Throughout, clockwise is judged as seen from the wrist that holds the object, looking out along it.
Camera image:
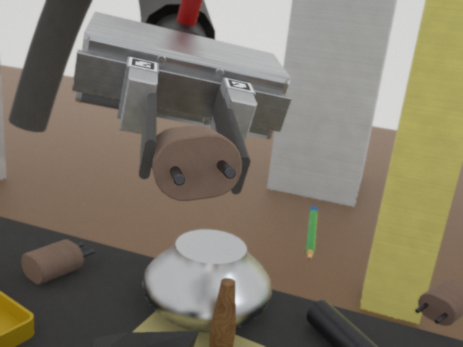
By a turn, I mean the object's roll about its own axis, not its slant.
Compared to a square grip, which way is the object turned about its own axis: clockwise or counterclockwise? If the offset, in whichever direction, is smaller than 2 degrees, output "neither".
clockwise
